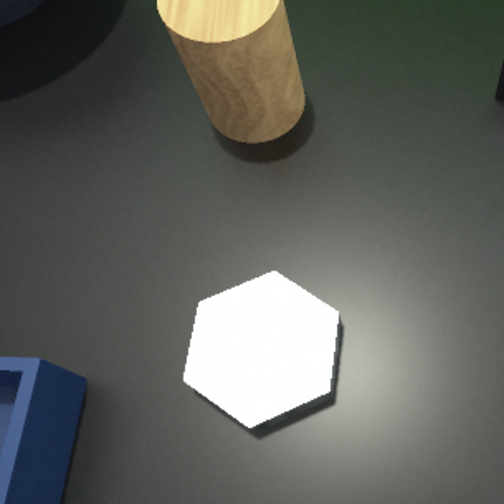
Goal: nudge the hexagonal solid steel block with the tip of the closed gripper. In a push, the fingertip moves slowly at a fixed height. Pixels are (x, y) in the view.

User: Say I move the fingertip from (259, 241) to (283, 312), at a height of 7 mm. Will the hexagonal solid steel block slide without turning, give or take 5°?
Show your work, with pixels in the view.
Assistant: In the view, it goes mostly down.
The center of mass is at (265, 349).
The push's line passes right of the center of mass.
Pushing down, right of the center of mass, turns it clockwise.
Answer: No.
